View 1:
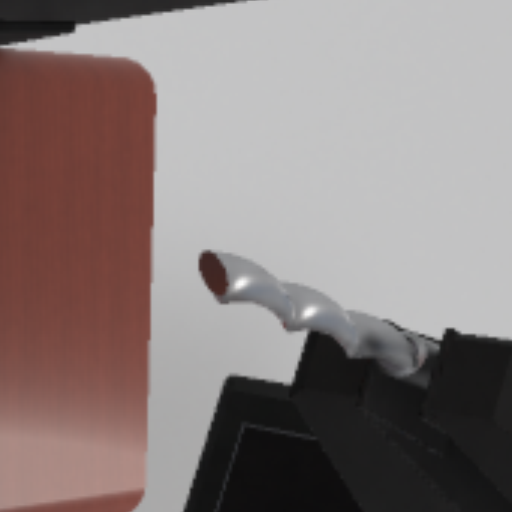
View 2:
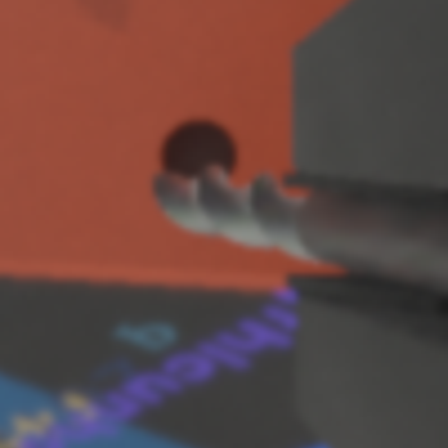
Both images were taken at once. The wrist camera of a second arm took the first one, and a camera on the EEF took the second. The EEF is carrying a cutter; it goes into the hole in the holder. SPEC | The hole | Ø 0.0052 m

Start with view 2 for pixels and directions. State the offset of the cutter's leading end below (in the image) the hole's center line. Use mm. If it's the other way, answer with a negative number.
2.4

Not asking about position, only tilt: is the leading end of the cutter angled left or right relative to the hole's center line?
left

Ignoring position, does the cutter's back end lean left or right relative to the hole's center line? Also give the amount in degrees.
right, 15.0°

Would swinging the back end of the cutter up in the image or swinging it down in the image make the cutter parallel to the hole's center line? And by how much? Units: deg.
up, 2.0°

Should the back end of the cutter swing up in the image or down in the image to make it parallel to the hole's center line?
up

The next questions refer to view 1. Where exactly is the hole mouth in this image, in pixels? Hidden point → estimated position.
[36, 288]

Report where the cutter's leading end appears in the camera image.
[213, 272]

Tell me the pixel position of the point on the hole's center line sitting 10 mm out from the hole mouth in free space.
[114, 285]

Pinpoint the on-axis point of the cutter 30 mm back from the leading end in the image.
[401, 354]

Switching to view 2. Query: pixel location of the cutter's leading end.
[179, 193]

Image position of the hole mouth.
[198, 155]

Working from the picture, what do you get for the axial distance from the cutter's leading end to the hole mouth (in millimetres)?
19.4 mm

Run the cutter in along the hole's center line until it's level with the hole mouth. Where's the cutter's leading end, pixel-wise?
[182, 189]

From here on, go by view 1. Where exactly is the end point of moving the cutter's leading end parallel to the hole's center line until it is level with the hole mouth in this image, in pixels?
[67, 278]
